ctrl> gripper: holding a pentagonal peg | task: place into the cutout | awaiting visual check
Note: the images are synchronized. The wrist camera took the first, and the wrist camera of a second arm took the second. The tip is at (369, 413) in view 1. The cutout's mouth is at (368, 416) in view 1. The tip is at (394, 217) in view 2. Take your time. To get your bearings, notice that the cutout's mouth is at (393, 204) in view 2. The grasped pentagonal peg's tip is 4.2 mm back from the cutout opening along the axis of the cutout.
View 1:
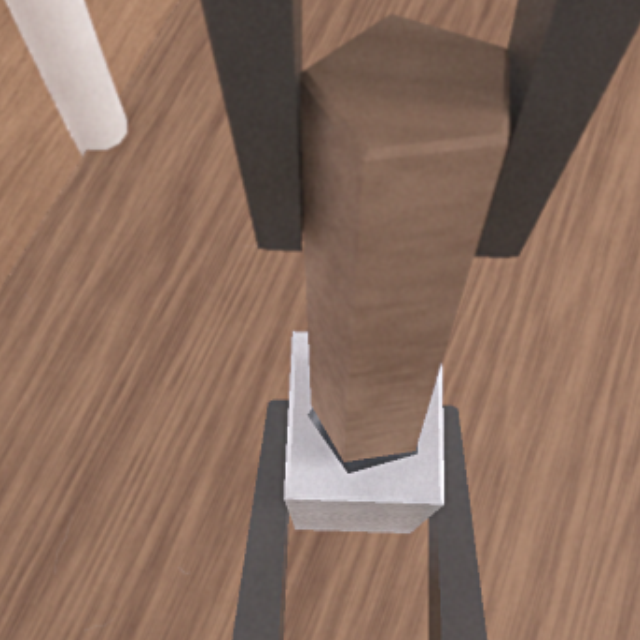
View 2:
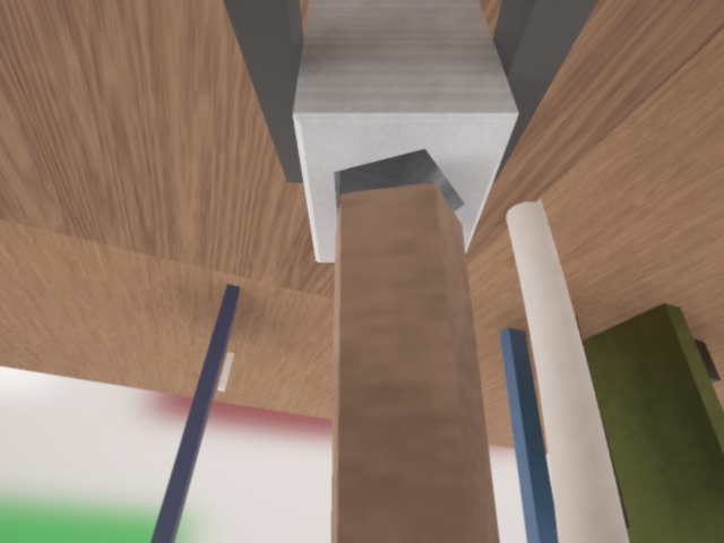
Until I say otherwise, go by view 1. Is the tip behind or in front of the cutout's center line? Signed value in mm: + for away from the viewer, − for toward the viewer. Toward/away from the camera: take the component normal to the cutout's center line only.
-0.4
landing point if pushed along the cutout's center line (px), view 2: (393, 202)
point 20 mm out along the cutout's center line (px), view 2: (398, 284)
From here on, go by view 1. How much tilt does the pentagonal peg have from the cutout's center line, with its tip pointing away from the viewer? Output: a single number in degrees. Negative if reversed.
-10
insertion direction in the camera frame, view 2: [0.00, -0.84, 0.54]
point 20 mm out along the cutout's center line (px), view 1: (374, 391)
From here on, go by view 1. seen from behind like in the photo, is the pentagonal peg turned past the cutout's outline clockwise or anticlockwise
clockwise
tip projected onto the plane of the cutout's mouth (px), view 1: (368, 418)
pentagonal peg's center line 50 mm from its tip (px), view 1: (387, 279)
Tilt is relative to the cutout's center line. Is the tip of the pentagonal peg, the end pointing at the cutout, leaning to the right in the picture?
Yes
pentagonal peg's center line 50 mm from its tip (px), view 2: (407, 495)
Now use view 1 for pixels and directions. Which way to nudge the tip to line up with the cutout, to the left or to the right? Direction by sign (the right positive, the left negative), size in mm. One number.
-0.2
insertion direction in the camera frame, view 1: [0.00, 0.29, 0.96]
